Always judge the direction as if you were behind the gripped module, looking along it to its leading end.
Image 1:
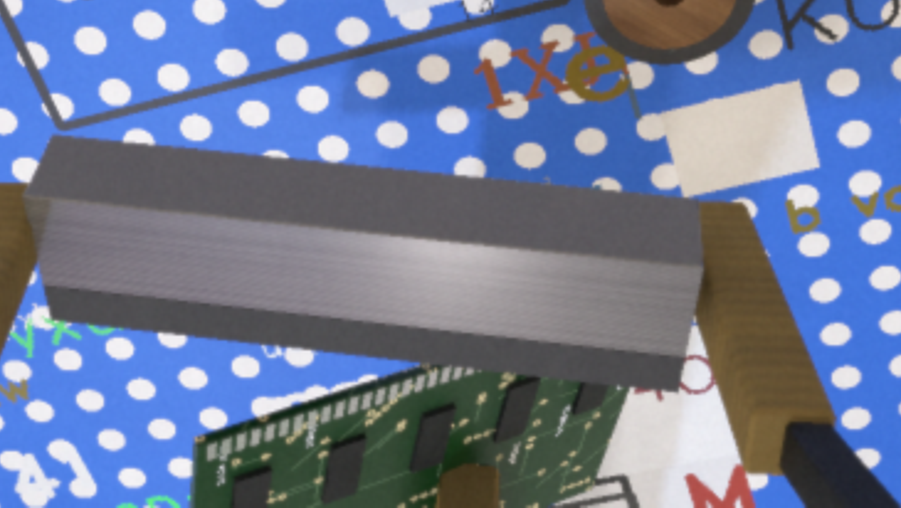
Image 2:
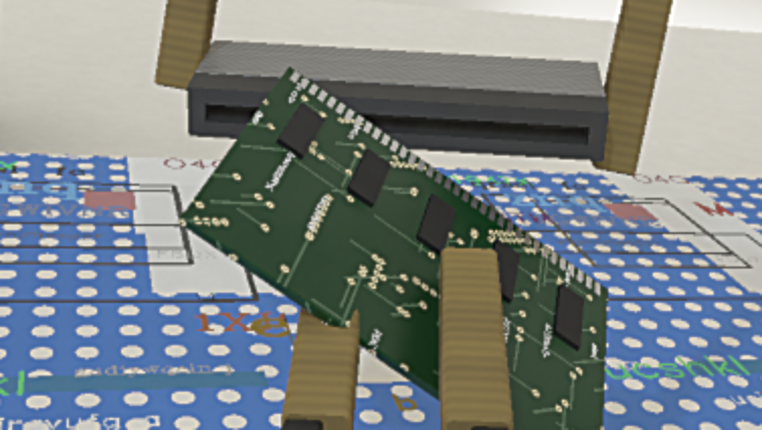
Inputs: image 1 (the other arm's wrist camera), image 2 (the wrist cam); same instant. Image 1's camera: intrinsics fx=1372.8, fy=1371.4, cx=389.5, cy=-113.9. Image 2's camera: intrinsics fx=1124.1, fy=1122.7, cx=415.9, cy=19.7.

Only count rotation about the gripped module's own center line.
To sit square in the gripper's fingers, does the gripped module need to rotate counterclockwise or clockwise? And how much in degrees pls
Counterclockwise, 32°
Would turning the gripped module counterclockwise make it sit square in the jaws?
Yes
